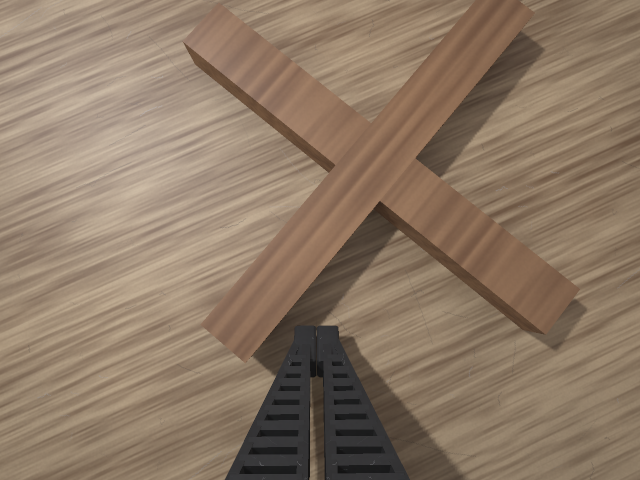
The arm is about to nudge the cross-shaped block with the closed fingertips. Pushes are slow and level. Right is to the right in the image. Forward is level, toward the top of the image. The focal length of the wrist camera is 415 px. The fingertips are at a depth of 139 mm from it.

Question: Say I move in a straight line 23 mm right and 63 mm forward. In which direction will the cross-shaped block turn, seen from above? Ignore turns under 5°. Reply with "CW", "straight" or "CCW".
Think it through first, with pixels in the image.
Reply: The push goes from (316, 333) to (382, 152).
In the image, it goes mostly up.
The center of mass is at (372, 167).
The push's line passes through the center of mass.
Pushing up, through the center of mass, slides it with almost no turn.
Answer: straight

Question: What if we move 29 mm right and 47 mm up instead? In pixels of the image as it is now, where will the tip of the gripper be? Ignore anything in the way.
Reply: (445, 357)

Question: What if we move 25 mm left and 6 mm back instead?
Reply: (241, 352)
